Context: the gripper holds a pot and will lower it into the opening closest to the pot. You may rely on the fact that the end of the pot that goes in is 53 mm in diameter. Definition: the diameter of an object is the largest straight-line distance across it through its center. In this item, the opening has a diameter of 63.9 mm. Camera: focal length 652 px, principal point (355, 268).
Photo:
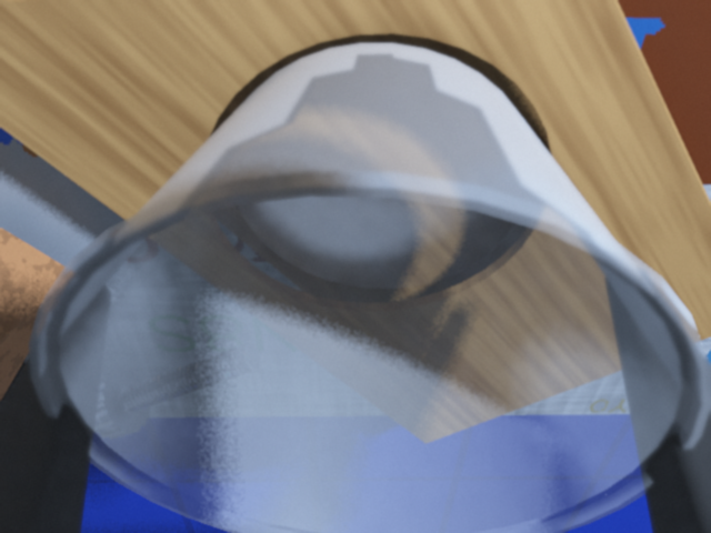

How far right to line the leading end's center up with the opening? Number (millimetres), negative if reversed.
-0.3
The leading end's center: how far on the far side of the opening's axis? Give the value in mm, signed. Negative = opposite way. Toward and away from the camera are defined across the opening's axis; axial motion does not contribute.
-6.4
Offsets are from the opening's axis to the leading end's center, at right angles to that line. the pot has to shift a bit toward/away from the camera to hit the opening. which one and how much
away, 6.4 mm
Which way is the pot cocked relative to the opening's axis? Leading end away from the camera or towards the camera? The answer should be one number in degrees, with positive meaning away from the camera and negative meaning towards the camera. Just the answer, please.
-1
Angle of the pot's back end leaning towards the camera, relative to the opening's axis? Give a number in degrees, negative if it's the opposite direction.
-1
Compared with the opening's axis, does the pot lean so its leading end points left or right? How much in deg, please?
right, 5°
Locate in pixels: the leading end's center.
(377, 186)
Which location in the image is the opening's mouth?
(376, 198)
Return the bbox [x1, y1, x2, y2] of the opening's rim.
[202, 33, 552, 311]
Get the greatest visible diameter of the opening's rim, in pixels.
350 px
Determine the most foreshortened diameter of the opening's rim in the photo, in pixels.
275 px
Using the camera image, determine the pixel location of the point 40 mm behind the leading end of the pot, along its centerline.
(365, 380)
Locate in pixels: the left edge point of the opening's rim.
(206, 209)
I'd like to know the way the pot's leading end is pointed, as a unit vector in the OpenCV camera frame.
[0.06, -0.72, 0.69]
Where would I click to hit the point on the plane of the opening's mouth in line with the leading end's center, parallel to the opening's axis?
(376, 170)
